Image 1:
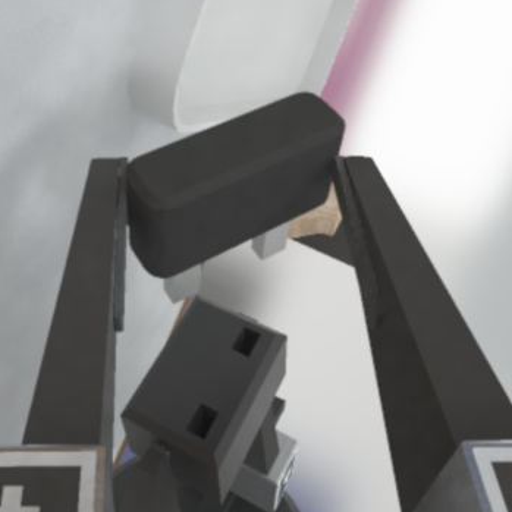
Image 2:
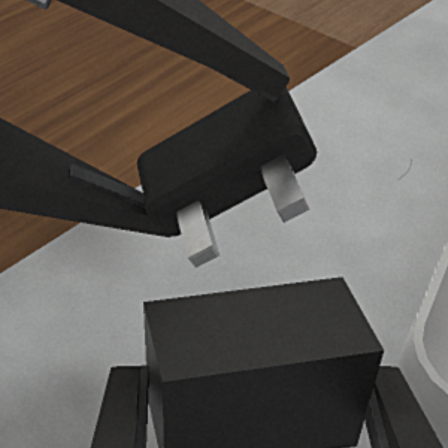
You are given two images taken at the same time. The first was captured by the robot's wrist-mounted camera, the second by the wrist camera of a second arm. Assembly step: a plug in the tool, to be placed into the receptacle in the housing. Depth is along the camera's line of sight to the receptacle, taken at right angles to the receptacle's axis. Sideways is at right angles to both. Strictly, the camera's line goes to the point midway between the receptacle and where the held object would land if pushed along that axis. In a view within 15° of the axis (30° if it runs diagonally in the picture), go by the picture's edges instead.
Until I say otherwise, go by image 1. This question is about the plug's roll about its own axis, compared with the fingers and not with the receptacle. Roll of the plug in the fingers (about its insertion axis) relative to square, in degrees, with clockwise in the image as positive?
-28.7°
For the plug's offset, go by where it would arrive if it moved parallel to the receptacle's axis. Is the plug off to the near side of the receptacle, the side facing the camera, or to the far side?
far
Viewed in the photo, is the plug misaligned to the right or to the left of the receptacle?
Right
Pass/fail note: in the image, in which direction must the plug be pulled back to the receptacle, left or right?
Left
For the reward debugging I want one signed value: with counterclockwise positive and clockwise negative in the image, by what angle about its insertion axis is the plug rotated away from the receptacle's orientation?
-29.7°
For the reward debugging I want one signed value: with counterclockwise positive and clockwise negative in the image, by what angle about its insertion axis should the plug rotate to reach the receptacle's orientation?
29.7°
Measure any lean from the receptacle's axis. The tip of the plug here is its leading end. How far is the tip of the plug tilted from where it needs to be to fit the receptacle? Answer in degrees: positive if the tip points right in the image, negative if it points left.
-5.4°
